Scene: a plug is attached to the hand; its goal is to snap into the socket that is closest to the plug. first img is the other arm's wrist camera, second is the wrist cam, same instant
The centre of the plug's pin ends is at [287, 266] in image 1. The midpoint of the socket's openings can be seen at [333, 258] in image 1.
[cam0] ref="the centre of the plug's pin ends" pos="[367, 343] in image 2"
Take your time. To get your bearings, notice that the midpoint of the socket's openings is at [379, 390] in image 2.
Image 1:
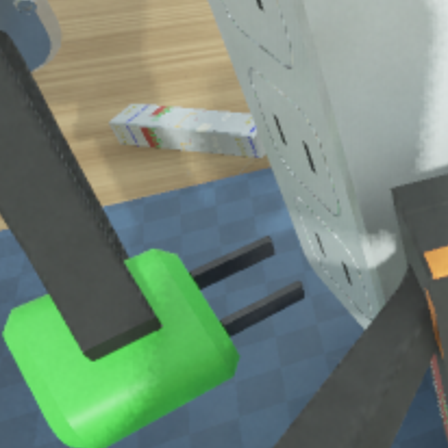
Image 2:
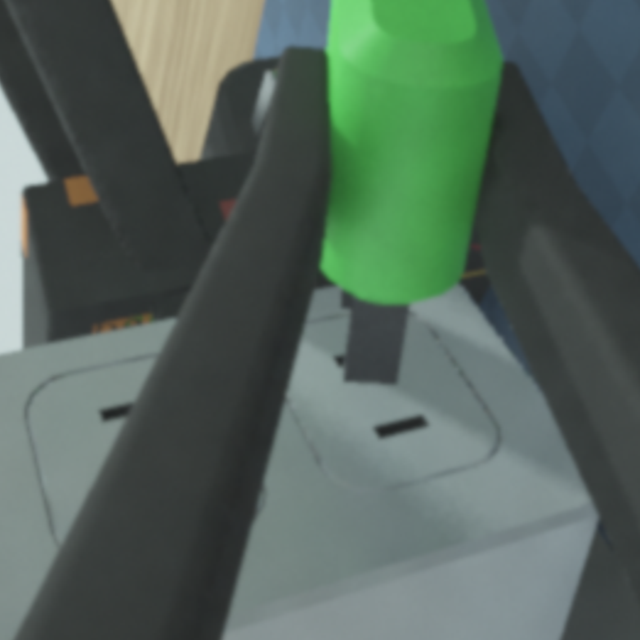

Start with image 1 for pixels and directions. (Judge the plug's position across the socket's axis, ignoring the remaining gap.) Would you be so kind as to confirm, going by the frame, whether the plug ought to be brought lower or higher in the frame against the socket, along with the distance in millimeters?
Lower, 3.0 mm
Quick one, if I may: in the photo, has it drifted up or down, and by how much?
Up, 3.0 mm
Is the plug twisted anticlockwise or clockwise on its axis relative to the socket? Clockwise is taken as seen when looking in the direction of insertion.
Clockwise
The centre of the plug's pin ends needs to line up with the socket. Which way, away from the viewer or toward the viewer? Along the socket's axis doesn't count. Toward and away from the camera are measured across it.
Away
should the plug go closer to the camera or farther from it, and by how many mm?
farther from the camera, 1.5 mm
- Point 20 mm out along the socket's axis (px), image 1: [247, 302]
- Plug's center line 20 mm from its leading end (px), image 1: [193, 312]
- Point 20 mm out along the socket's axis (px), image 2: [398, 267]
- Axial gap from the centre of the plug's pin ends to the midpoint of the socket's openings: 9.6 mm
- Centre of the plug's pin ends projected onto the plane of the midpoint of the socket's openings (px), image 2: [359, 400]
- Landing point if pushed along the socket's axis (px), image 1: [328, 246]
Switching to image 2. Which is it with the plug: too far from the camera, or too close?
Too close to the camera, 2.3 mm.
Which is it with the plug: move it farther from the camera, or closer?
Move it farther from the camera, 2.3 mm.
